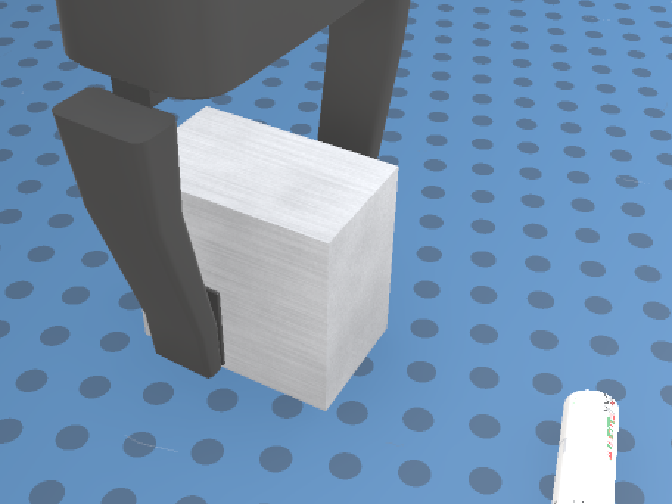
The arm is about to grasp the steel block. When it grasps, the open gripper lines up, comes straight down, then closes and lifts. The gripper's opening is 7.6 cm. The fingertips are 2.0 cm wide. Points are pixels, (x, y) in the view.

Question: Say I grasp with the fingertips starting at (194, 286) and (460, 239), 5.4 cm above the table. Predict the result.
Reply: It slips out as the fingers close.
